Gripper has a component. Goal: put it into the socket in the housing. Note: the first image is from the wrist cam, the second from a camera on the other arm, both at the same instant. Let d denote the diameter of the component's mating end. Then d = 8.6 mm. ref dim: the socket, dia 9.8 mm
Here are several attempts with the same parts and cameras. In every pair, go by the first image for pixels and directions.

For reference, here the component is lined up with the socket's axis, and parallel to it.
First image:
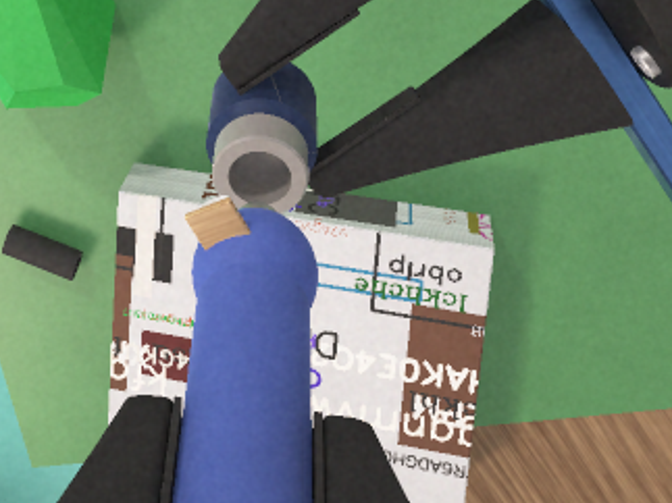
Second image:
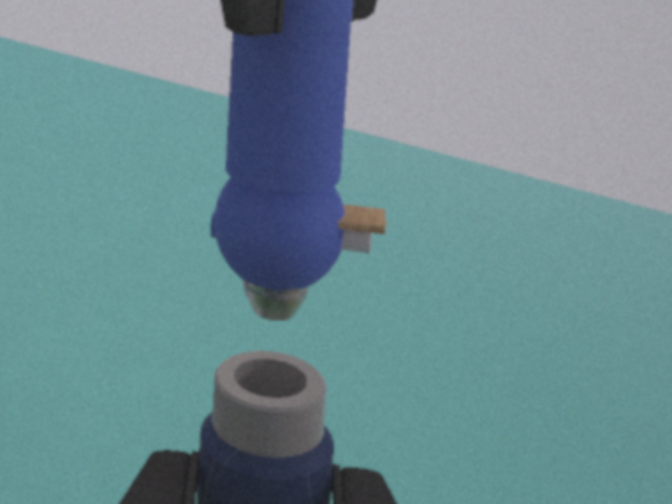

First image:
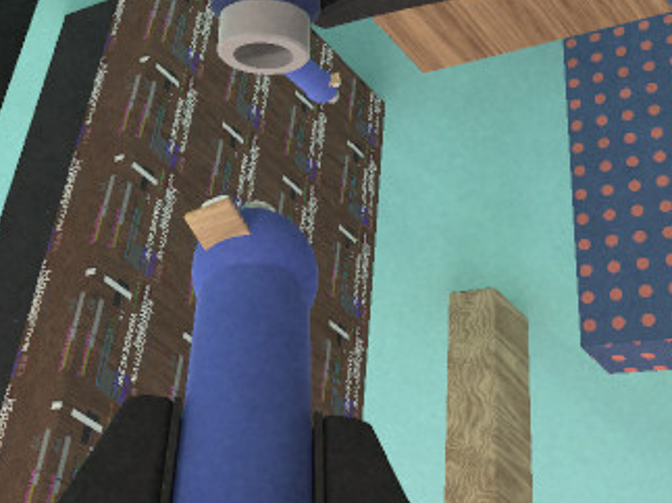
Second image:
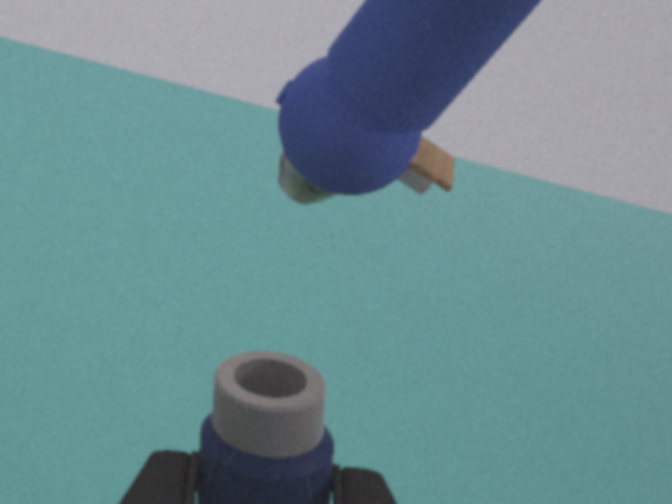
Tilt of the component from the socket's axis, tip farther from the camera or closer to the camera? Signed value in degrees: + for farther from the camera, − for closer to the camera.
35

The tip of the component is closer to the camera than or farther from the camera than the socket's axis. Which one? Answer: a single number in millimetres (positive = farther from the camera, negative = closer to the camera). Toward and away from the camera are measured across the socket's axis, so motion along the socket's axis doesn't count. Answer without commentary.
-2.4

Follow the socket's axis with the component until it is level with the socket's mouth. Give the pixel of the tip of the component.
(264, 49)

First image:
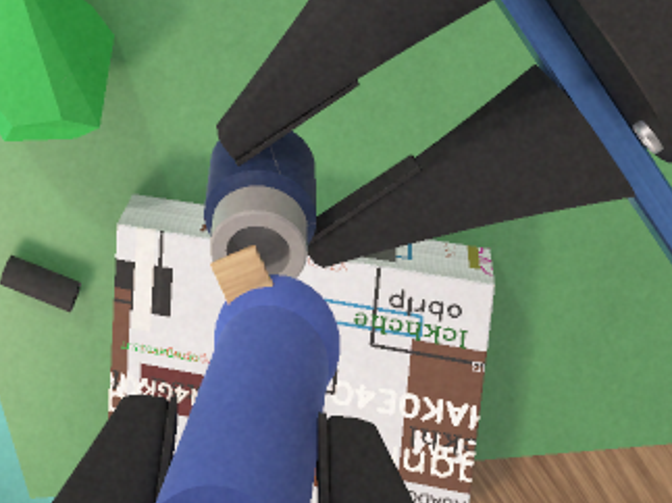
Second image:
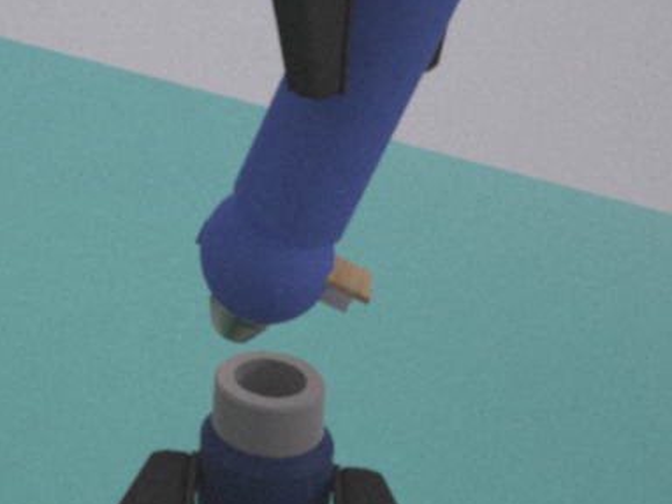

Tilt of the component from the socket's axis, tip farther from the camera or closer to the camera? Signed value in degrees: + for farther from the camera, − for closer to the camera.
20

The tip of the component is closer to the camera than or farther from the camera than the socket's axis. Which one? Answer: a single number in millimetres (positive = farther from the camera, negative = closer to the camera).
3.7

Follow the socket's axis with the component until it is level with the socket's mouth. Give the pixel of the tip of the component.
(285, 274)

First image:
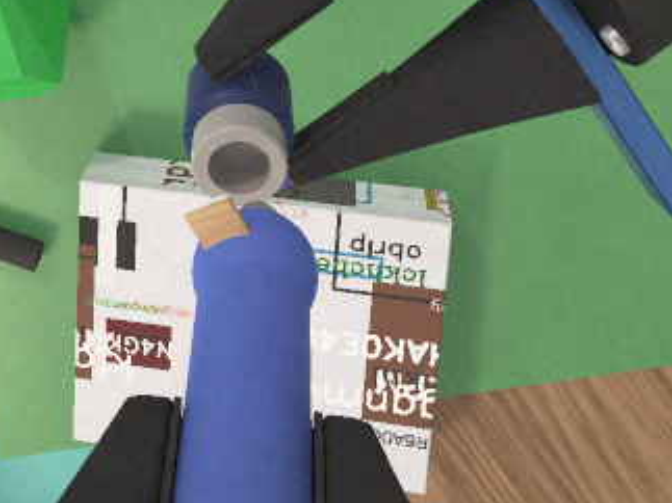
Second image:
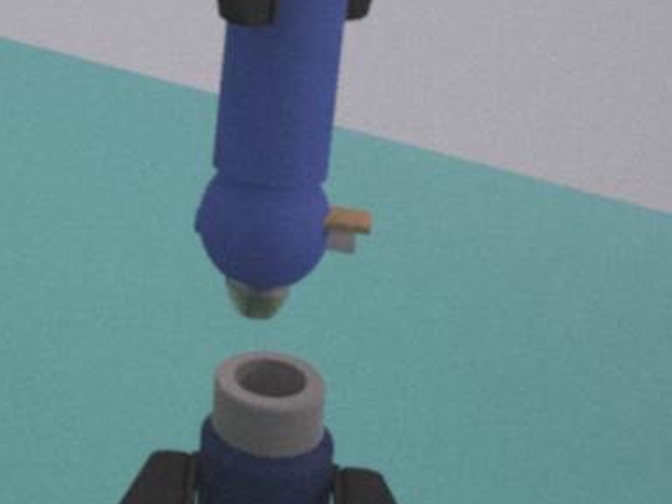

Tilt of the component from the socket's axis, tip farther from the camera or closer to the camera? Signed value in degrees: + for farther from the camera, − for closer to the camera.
1

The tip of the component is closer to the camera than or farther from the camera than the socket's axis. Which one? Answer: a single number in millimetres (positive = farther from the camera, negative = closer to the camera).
1.3

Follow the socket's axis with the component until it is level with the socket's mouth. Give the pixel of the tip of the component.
(256, 175)

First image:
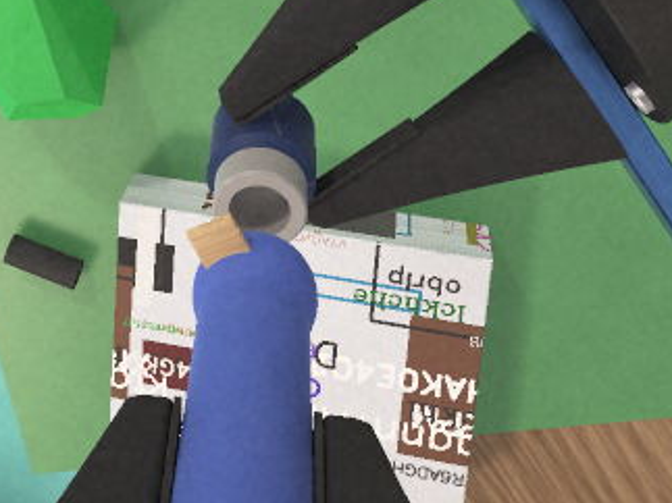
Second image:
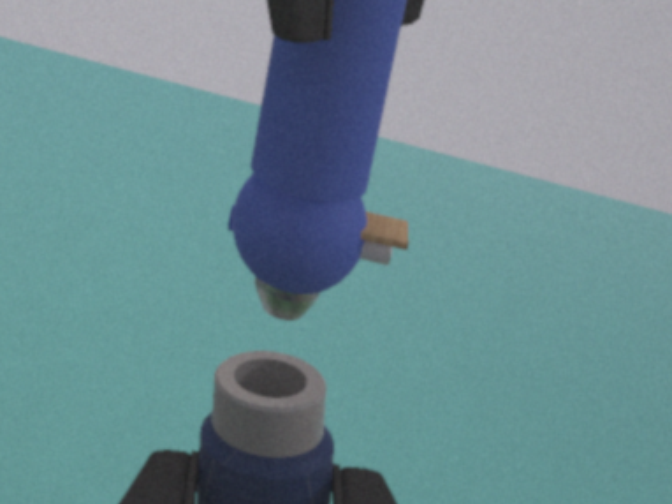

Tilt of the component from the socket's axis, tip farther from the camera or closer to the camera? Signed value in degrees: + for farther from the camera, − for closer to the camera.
8

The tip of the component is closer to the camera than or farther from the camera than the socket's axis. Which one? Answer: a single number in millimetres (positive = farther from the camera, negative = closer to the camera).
-1.3

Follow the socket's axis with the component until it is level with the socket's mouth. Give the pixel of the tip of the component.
(259, 204)
